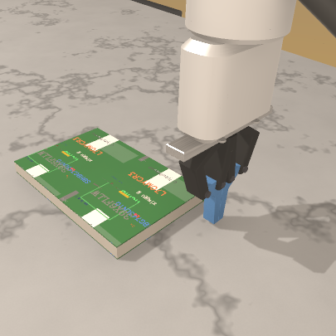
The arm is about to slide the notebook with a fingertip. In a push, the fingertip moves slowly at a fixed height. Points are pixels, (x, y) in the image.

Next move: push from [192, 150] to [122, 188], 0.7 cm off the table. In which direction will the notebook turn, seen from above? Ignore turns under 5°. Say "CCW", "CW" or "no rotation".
CW
